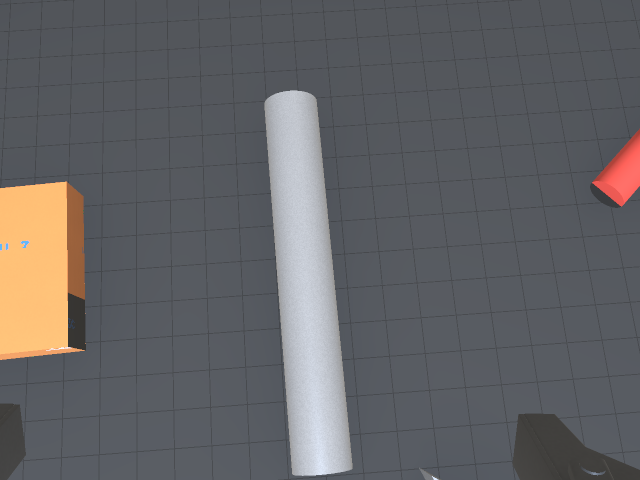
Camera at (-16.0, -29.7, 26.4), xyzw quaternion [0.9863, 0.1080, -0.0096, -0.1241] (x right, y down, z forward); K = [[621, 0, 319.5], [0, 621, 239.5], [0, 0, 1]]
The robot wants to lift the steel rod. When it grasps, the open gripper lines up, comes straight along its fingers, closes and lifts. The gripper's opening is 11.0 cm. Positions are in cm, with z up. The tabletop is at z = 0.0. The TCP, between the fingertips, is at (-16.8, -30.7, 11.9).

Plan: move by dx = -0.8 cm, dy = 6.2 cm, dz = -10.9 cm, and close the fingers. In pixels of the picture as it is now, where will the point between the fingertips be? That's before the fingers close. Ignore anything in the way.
(303, 264)

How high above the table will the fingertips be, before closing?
1.0 cm

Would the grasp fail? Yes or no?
No
